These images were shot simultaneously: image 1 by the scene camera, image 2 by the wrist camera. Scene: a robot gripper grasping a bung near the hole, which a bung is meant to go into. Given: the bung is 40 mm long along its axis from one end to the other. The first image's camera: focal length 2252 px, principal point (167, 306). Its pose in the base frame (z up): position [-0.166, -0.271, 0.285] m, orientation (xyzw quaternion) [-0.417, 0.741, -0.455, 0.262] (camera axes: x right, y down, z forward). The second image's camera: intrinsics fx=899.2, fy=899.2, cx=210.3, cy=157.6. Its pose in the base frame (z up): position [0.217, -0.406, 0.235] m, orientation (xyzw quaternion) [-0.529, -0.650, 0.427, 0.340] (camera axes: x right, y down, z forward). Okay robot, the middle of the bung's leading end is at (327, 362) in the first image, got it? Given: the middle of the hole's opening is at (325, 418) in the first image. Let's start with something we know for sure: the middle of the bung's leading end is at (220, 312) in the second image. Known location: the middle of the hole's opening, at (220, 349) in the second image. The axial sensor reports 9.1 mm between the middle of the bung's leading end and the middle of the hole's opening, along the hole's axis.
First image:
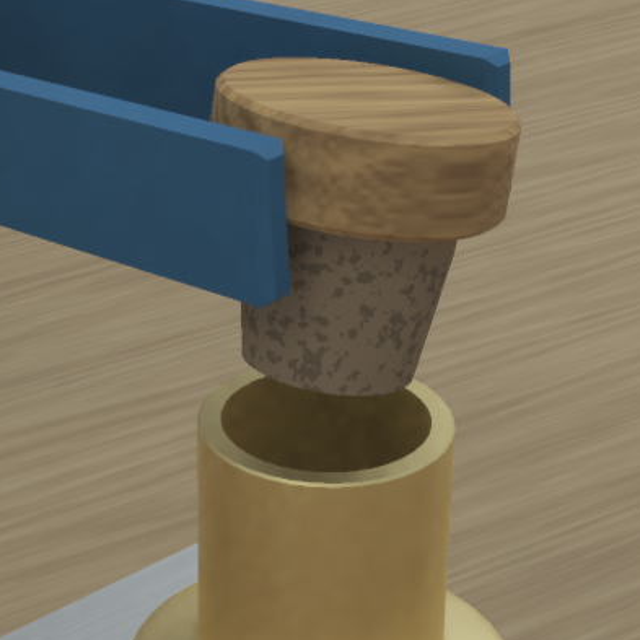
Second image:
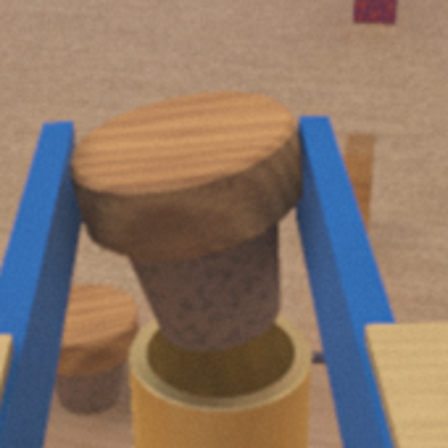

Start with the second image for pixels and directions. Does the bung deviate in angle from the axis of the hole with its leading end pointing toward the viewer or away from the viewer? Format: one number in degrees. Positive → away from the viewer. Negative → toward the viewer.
0
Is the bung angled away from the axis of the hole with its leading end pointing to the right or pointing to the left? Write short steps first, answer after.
Leading end at (220, 312)
30 mm back along its center line: (190, 180)
If it were straight, that would be at (219, 177)
The difference has a component of 29.3 px to the left
At about 5.32 px/mm, that's 29.3 / 5.32 = 5.5 mm
Its upper end leans asin(5.5 / 30) = 11° that way, so its leading end points to the right
Final answer: Right
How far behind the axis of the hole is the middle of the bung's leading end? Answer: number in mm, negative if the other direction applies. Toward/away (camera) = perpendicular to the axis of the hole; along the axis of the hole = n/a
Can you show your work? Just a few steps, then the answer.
The second image: leading end at (220, 312), hole at (220, 349)
The first image: leading end at (327, 362), hole at (325, 418)
Let g be the gap along the axis, d the offset away from the second image's camera, and s the offset to the right in the second image
s ≈ -0.1 mm
In the second image it looks 7.4 mm out along the axis: 0.81 g + 0.59 d = 7.4
In the first image it looks 8.0 mm out along the axis: 0.87 g - 0.33 d - 0.36 s = 8.0
Solving: g = 9.1 mm, d = 0.0 mm
Final answer: 0.0
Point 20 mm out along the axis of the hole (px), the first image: (329, 295)
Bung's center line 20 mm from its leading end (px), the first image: (348, 230)
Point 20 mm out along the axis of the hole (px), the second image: (220, 265)
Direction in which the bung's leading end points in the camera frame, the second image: [0.19, 0.90, 0.40]
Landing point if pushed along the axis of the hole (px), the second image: (220, 350)
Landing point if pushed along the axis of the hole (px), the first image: (325, 418)
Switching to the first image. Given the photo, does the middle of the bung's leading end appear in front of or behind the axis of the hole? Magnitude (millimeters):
0.1 mm behind
